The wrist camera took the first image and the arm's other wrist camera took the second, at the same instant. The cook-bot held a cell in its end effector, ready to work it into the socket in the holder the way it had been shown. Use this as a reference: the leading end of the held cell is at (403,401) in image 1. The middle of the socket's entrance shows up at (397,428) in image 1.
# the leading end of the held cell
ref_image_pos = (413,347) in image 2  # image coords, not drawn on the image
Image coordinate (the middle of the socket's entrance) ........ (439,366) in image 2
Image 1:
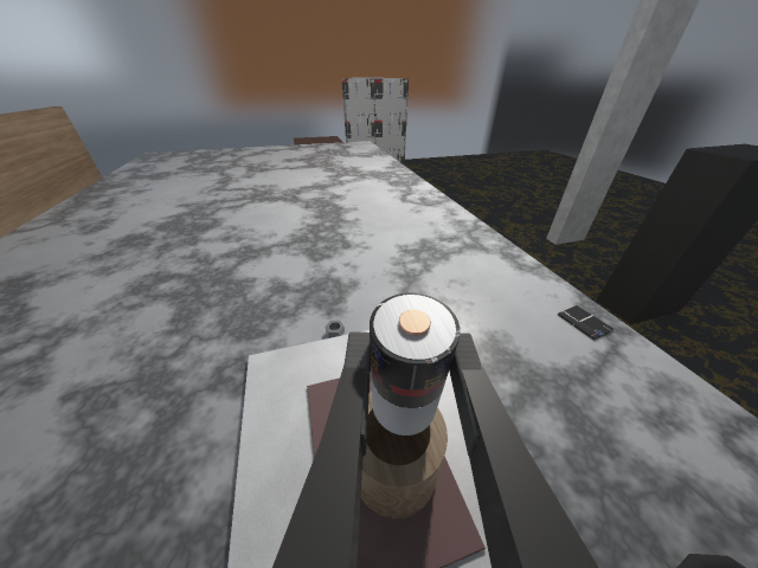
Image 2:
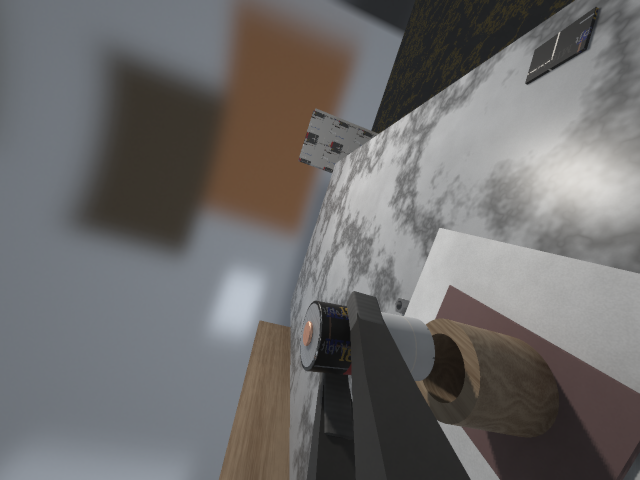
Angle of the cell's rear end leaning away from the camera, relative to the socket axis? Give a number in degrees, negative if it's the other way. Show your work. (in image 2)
Tip at (413,347)
50 mm back along its center line: (309,333)
If it were straight, that would be at (308,323)
The difference has a component of 2.1 px closer to the camera
At about 0.53 px/mm, that's 2.1 / 0.53 = 4.0 mm
Its rear end leans asin(4.0 / 50) = 5° that way, so its tip points farther from the camera
So: -5

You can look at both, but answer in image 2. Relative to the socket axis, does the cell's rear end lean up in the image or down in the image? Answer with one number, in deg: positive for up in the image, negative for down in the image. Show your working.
Tip at (413,347)
50 mm back along its center line: (309,333)
If it were straight, that would be at (308,323)
The difference has a component of 10.0 px down in the image
At about 2.63 px/mm, that's 10.0 / 2.63 = 3.8 mm
Its rear end leans asin(3.8 / 50) = 4° that way, so its tip points up in the image
So: -4

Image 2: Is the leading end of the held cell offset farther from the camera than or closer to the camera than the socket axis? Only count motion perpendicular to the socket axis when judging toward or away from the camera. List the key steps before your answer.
Image 2: tip at (413,347), socket at (439,366)
Image 1: tip at (403,401), socket at (397,428)
Let g be the gap along the axis, d the offset away from image 2's camera, and s the offset downward in image 2
s ≈ -5.0 mm
In image 2 it looks 10.6 mm out along the axis: 0.77 g + 0.64 d + 0.02 s = 10.6
In image 1 it looks 1.9 mm across the axis (right is positive): -0.8 d - 0.6 s = 1.9
Solving: g = 12.8 mm, d = 1.4 mm
So: farther
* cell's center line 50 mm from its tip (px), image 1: (414,323)
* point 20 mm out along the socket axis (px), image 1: (399,402)
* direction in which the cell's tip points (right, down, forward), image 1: [-0.01, 0.73, 0.68]
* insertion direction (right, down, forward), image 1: [0.00, 0.80, 0.60]
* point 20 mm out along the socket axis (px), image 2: (400,357)
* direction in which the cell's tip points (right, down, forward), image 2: [0.93, 0.24, 0.27]
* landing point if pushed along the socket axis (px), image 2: (437,353)
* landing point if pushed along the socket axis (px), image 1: (402,417)

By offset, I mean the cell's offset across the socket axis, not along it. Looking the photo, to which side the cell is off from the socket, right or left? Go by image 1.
Right

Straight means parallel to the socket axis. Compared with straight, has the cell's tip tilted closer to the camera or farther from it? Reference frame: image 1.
Farther from the camera.

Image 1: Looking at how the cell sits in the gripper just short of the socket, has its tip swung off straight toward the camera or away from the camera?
Its tip has swung 6° away from the camera.
